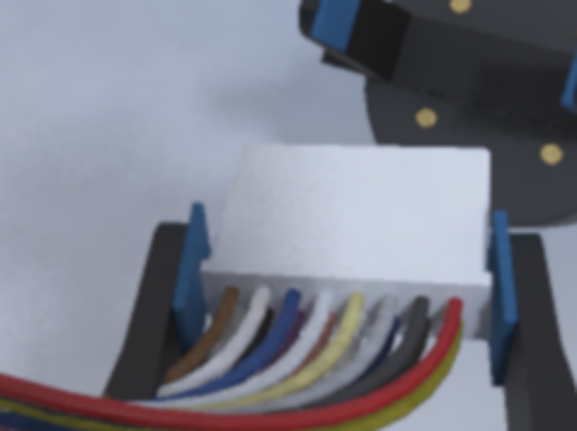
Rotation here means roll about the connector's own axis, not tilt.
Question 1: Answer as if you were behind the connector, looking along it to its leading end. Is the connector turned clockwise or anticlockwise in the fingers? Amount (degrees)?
5° anticlockwise

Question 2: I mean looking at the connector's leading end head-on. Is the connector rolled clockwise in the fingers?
Yes

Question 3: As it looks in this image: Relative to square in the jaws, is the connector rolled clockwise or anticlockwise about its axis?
Anticlockwise
